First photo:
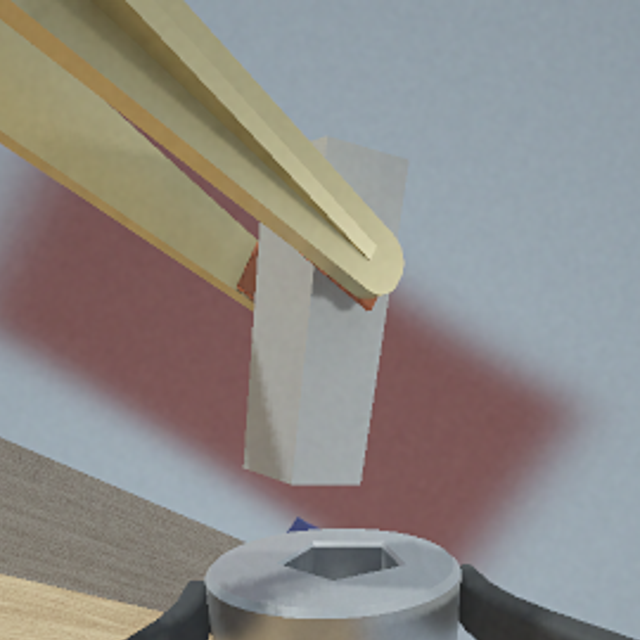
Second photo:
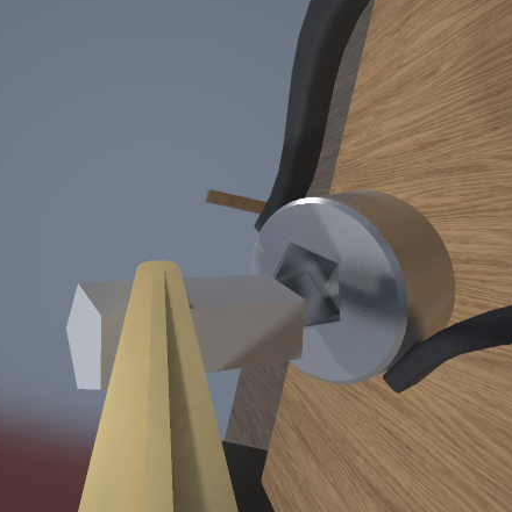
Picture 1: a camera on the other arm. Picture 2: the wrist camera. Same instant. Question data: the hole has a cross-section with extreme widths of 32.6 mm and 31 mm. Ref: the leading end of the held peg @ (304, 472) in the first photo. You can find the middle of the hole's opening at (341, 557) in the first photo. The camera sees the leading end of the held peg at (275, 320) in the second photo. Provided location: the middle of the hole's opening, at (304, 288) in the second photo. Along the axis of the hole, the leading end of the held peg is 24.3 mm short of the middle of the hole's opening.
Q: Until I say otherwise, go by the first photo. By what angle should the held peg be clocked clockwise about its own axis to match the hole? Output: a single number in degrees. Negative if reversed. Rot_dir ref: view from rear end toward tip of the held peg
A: -1
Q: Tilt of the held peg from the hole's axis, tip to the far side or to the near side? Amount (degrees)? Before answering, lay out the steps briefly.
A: If it were straight, the held peg would be seen about 81° from end-on
It's seen about 79° from end-on
Its rear end leans 81 - 79 = 2° to the near side, so its tip points to the far side
Answer: far side, 2°
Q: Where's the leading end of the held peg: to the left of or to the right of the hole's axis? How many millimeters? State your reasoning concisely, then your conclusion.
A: Tip at (304, 472), hole at (341, 557)
Gap along the axis ≈ 24.3 mm
Pushed straight in, it lands at (308, 561)
Its miss has a component of 33.3 px left
Scale that way ≈ 3.63 px/mm
Offset = 33.3 / 3.63 = 9.2 mm
Answer: left, 9.2 mm
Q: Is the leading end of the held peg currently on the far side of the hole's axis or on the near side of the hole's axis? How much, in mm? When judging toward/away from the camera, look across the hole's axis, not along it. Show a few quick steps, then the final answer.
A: The first photo: tip at (304, 472), hole at (341, 557)
The second photo: tip at (275, 320), hole at (304, 288)
Let g be the gap along the axis, d the offset away from the first photo's camera, and s the offset to the right in the first photo
s ≈ -9.2 mm
In the first photo it looks 22.3 mm out along the axis: 0.95 g + 0.32 d + 0.01 s = 22.3
In the second photo it looks 12.3 mm out along the axis: 0.68 g + 0.66 d + 0.31 s = 12.3
Solving: g = 24.3 mm, d = -2.0 mm
Answer: near side, 2.0 mm
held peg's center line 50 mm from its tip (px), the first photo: (328, 253)
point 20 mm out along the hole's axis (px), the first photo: (339, 485)
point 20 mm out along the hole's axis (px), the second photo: (265, 300)
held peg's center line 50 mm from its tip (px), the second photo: (138, 335)
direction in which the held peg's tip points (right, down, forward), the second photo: [0.89, -0.02, 0.45]
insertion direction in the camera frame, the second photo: [0.84, -0.16, 0.52]
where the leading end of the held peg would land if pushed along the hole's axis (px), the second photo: (323, 305)
